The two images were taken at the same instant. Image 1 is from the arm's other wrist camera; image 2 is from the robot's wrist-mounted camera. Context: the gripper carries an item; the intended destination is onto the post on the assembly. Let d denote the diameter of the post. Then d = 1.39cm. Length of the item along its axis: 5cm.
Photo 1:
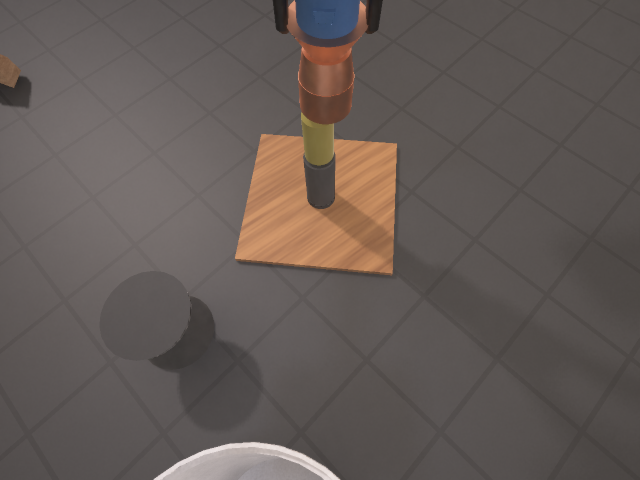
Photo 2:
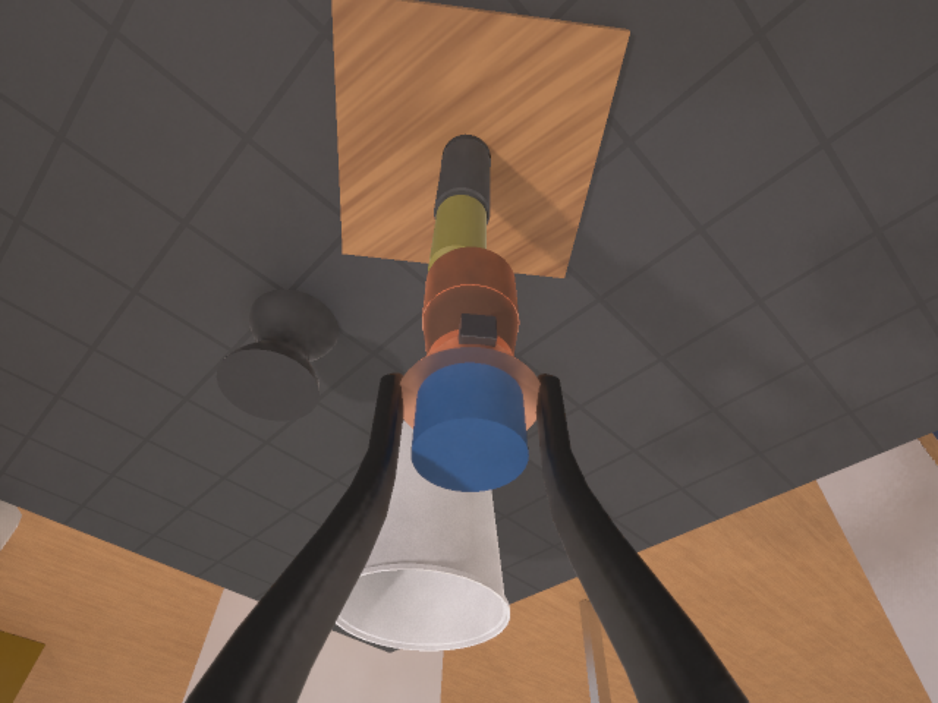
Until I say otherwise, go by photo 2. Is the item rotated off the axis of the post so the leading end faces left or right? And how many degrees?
Left, 1°

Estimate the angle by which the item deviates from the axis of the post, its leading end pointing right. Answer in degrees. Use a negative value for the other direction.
-1

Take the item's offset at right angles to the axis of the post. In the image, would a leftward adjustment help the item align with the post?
Yes

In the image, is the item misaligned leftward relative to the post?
No
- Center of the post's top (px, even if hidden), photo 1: (317, 111)
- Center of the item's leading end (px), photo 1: (325, 104)
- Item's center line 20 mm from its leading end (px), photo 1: (326, 63)
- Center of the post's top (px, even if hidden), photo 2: (456, 275)
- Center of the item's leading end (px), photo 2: (470, 285)
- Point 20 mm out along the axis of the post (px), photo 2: (452, 328)
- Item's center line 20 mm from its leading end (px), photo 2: (470, 340)
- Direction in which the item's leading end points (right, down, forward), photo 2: [0.01, -0.66, 0.75]
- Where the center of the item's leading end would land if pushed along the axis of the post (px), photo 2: (471, 275)
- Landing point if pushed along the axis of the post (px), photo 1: (325, 111)

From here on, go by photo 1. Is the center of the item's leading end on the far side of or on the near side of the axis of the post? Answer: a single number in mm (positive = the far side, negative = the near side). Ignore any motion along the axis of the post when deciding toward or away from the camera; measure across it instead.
-0.2
